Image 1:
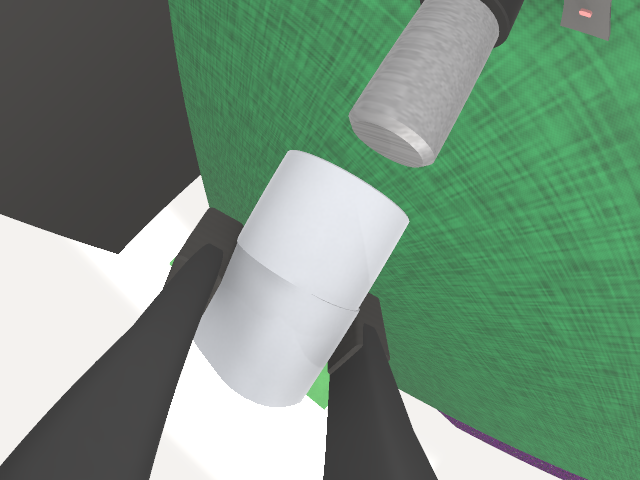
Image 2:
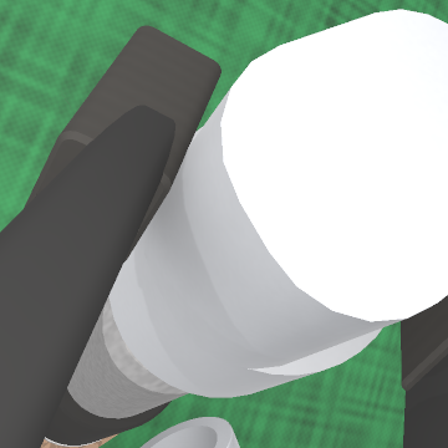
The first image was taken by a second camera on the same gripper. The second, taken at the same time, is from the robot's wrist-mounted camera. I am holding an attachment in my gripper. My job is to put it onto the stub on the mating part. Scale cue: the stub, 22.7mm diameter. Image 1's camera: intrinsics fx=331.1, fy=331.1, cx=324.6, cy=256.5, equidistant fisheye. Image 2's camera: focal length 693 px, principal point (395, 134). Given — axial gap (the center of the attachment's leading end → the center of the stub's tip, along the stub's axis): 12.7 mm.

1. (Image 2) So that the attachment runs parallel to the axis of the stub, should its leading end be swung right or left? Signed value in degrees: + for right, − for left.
0
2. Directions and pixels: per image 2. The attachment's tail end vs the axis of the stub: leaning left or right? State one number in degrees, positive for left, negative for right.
0
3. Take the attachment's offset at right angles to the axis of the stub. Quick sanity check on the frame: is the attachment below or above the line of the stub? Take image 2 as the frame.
Above
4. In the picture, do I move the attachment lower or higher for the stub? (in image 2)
Move it lower in the picture.
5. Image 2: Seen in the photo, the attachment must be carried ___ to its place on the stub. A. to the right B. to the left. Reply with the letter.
B
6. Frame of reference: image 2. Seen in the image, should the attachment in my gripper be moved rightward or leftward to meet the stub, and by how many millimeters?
Leftward, 3 mm
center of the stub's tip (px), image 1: (386, 145)
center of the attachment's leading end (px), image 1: (348, 186)
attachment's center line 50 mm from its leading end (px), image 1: (247, 361)
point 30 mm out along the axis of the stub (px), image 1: (321, 257)
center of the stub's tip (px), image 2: (182, 315)
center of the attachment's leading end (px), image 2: (227, 278)
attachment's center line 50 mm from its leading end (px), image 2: (403, 146)
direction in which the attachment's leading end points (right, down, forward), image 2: [-0.50, 0.40, 0.77]
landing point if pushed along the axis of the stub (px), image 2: (202, 297)
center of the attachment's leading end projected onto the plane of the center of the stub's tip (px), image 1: (374, 142)
